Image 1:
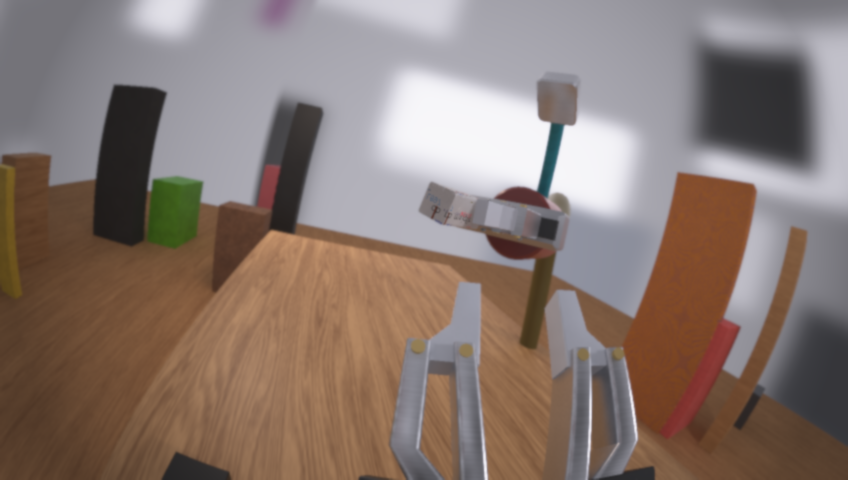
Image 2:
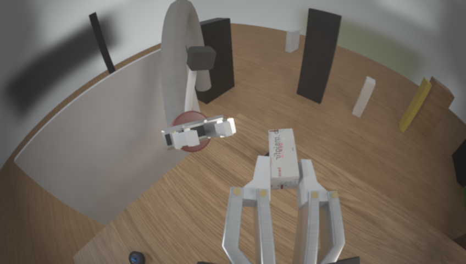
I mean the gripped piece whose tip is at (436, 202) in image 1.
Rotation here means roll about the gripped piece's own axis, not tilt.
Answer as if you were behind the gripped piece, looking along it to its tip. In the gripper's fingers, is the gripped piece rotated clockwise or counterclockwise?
Counterclockwise
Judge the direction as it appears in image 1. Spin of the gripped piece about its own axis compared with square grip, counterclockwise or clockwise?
Clockwise
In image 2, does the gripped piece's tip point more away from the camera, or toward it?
Away
